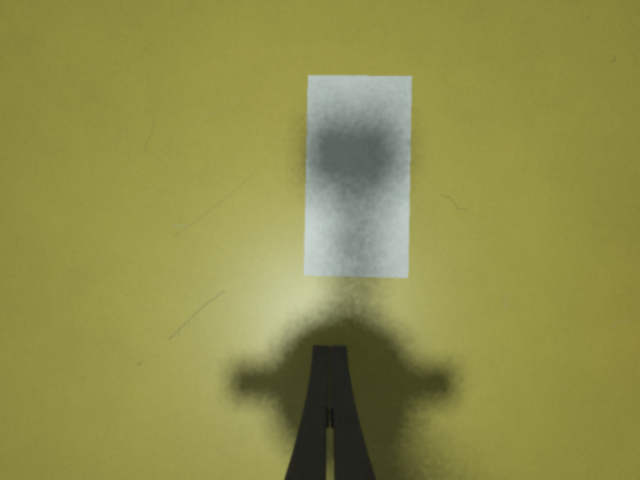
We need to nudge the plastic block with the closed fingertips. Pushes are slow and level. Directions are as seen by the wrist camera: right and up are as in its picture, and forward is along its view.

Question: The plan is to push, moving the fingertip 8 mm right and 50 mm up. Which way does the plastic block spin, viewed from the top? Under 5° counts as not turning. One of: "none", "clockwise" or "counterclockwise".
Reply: none

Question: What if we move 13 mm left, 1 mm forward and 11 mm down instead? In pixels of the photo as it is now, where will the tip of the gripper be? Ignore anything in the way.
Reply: [302, 376]

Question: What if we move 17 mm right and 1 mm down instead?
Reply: [365, 356]

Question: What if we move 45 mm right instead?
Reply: [427, 354]

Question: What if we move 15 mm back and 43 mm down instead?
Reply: [330, 470]
